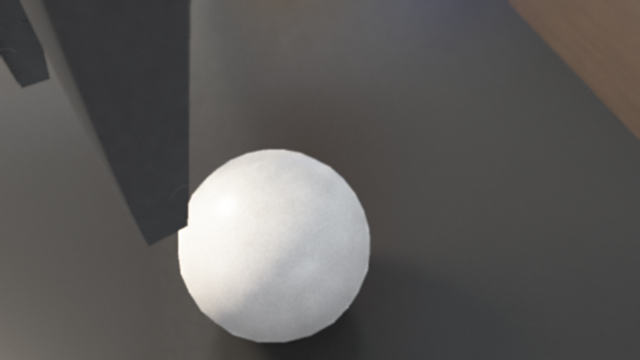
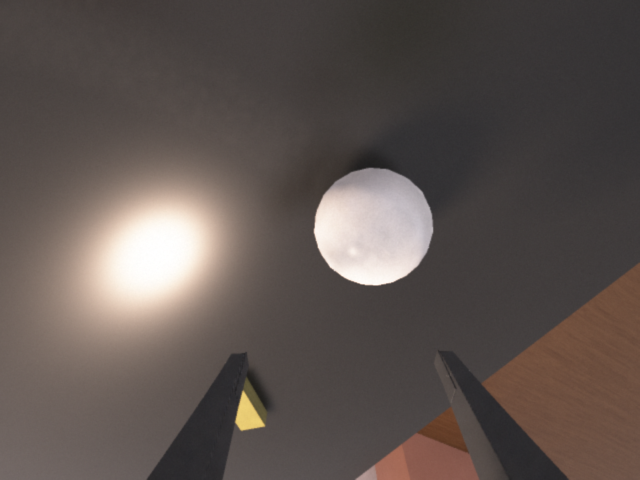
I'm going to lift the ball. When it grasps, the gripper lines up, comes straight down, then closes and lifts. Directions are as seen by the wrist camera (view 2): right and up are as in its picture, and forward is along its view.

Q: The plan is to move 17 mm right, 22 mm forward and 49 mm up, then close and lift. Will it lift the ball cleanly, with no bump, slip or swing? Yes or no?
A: Yes

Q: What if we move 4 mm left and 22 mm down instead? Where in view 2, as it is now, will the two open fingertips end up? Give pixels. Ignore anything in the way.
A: [238, 408] and [425, 405]

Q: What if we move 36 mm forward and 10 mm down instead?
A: [263, 350] and [410, 349]

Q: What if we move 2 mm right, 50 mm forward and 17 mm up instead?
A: [271, 297] and [406, 295]

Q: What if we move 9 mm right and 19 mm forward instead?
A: [274, 343] and [437, 341]
